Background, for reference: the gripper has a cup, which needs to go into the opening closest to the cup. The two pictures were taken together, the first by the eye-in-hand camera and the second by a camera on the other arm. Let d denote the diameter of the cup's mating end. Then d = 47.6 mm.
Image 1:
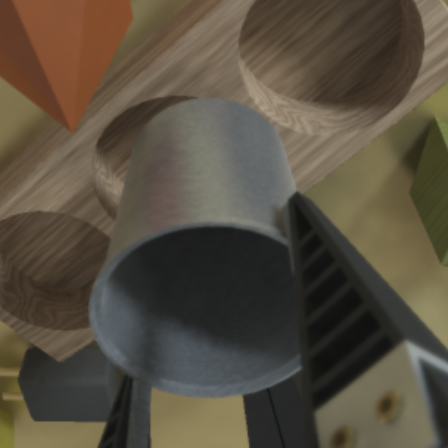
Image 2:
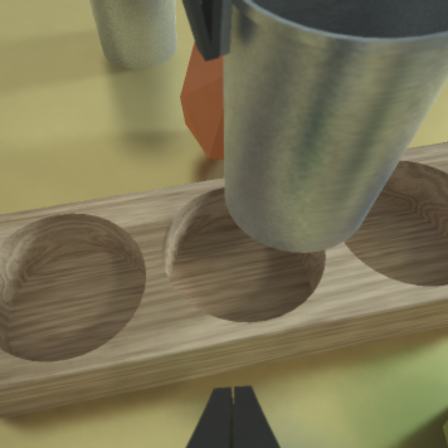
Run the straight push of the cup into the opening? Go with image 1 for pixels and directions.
No. Shift the cup 9.4 mm to the left and 15.4 mm further from the camera. Then push it straight in.
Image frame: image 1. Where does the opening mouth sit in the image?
(178, 175)
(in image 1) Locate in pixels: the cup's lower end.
(208, 168)
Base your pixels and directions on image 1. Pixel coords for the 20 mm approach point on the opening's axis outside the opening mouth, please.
(177, 209)
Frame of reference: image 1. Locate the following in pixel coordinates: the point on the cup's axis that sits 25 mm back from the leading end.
(209, 216)
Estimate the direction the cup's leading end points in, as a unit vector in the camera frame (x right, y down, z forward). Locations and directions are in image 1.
[0.03, -0.45, 0.89]
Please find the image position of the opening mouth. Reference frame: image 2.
(243, 248)
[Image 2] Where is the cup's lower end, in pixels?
(295, 193)
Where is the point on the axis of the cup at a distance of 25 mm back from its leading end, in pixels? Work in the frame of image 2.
(311, 131)
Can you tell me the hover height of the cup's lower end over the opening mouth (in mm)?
20.2 mm
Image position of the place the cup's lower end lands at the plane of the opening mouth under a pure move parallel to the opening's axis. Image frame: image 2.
(285, 230)
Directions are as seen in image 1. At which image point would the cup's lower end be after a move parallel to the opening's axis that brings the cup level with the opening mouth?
(207, 136)
